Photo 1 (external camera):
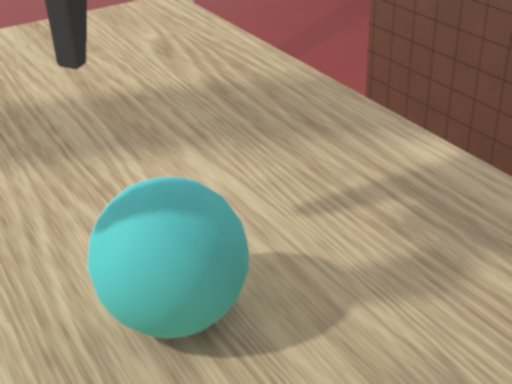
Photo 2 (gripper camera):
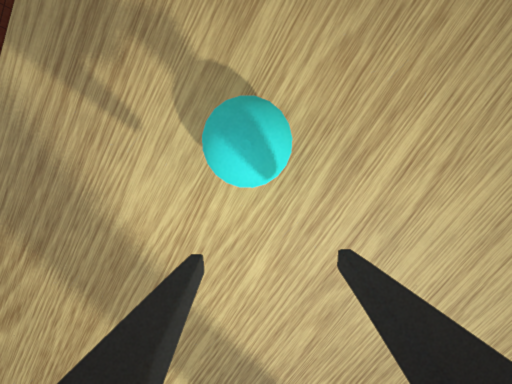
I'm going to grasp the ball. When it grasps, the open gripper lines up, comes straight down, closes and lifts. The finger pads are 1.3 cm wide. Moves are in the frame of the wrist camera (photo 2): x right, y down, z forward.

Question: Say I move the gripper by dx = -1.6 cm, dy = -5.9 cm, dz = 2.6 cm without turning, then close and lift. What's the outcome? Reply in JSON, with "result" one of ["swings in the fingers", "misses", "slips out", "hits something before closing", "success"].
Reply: {"result": "slips out"}

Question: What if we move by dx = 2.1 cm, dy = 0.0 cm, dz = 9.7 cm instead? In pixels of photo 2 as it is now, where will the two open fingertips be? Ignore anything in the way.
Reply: (248, 230) and (320, 227)

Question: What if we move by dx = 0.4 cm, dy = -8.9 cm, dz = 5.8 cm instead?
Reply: (226, 131) and (314, 128)

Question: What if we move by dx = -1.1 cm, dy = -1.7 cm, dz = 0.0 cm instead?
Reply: (183, 231) and (317, 227)

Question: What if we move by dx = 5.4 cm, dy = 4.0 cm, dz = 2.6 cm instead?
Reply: (294, 308) and (403, 305)
